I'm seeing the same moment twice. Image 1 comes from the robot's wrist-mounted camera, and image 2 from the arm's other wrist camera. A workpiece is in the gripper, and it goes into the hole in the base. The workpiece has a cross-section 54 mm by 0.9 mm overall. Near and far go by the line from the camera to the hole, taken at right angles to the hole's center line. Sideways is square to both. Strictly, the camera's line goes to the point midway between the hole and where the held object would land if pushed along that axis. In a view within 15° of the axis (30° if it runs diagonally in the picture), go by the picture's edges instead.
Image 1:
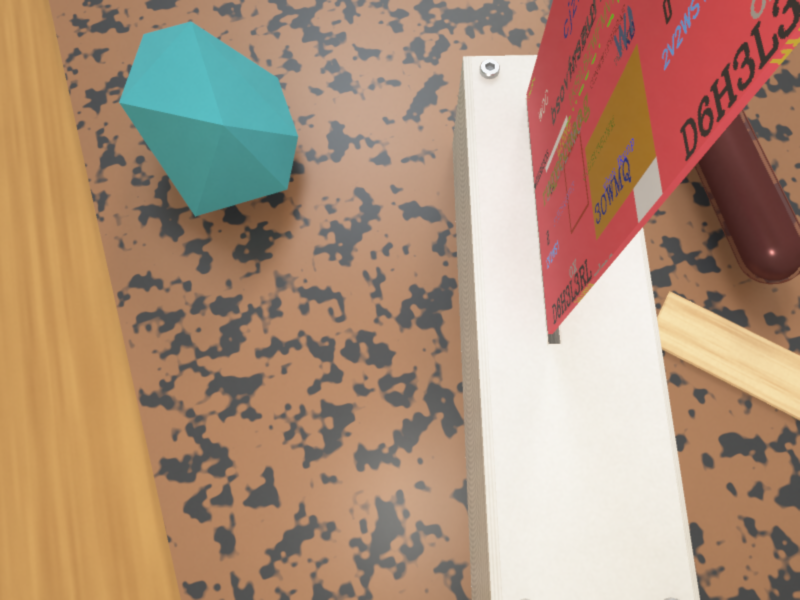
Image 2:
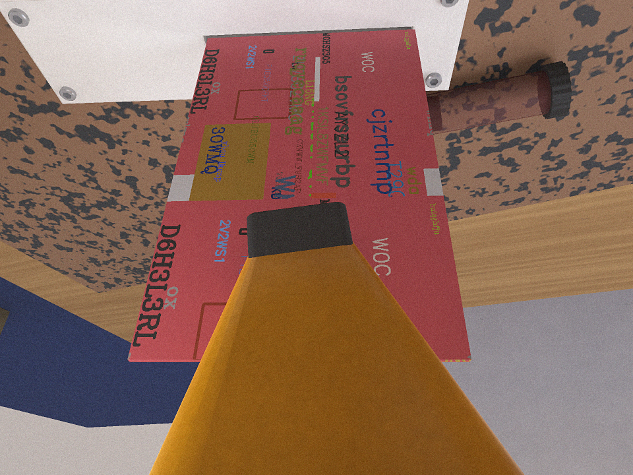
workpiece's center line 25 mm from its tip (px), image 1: (569, 134)
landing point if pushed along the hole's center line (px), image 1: (537, 208)
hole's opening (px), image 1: (542, 212)
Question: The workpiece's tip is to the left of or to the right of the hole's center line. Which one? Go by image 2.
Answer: right
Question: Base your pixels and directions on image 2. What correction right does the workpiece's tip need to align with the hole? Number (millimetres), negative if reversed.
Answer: -1
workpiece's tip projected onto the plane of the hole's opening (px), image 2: (310, 32)
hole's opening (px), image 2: (307, 35)
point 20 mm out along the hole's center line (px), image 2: (304, 85)
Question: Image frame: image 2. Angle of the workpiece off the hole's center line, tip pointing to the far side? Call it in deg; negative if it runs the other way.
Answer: 0
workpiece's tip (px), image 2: (310, 34)
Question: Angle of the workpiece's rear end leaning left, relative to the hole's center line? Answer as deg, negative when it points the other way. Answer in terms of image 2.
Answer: 0
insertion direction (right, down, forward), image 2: [0.02, -0.84, 0.54]
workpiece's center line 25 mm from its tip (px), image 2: (307, 99)
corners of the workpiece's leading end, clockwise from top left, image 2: (212, 37), (409, 28), (409, 32), (213, 40)
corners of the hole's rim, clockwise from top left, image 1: (526, 99), (537, 99), (560, 343), (548, 343)
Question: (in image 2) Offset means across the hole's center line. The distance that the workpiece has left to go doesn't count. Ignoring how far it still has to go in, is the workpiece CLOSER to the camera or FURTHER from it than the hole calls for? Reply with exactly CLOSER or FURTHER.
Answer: CLOSER
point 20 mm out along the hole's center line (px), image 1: (566, 159)
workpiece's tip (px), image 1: (538, 205)
